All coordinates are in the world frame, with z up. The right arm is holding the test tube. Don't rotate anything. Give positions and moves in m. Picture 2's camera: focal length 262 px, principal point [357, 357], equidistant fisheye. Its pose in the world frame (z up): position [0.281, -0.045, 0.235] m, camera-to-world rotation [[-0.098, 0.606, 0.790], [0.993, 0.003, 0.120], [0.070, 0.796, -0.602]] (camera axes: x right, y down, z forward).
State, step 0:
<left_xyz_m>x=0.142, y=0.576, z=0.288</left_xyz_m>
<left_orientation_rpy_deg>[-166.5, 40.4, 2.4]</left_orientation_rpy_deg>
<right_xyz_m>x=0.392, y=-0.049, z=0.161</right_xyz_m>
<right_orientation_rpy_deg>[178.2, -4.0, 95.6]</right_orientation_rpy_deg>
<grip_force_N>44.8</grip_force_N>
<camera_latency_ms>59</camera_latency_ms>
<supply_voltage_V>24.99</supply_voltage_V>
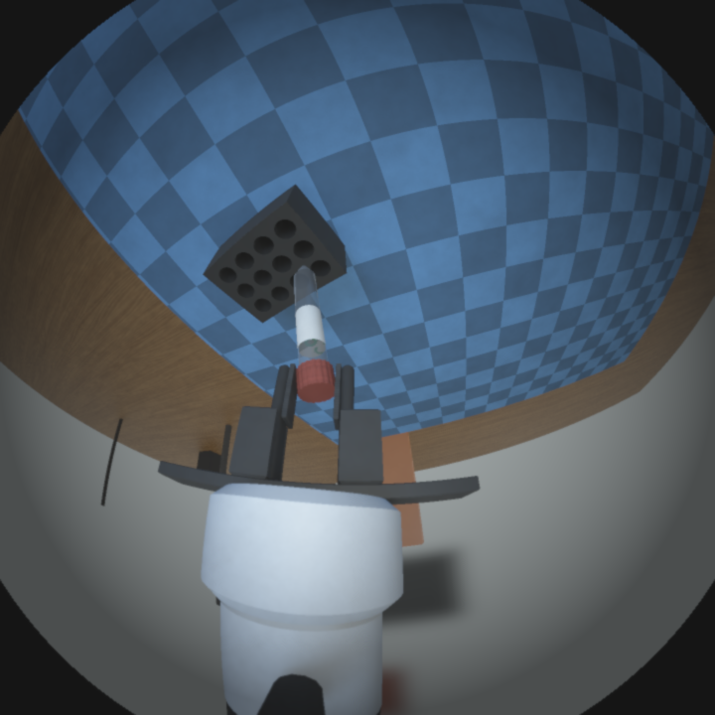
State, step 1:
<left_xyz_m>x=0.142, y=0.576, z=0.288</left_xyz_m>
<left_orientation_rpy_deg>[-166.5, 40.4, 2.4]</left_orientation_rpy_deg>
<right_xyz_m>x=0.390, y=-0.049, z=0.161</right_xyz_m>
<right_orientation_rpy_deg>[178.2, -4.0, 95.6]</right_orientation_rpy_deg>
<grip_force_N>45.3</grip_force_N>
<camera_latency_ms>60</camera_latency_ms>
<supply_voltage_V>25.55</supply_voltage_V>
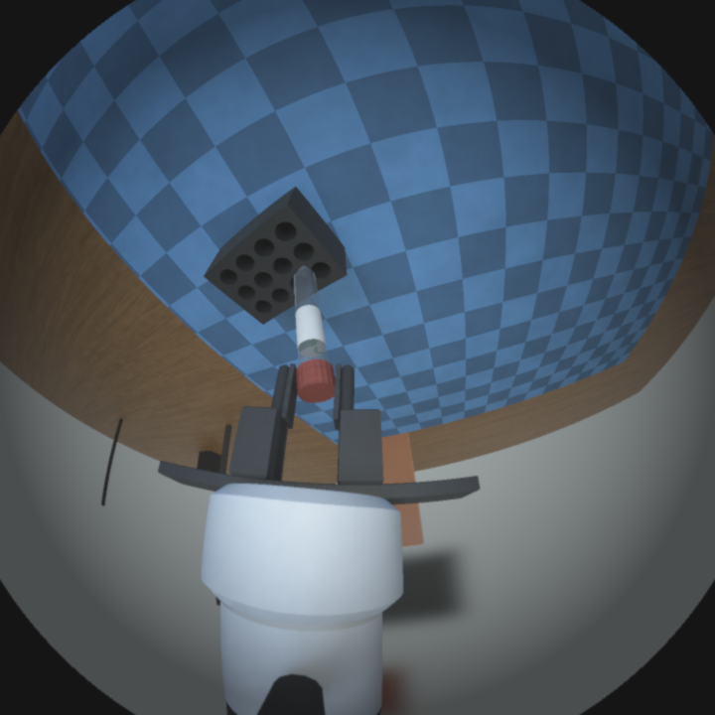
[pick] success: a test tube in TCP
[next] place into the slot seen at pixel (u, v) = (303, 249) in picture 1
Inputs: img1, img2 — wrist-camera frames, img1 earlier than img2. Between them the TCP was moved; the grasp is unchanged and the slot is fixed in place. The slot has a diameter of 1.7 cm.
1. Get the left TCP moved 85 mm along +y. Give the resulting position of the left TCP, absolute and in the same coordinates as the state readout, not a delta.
x=0.142, y=0.661, z=0.288
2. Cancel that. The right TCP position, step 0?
x=0.392, y=-0.049, z=0.161
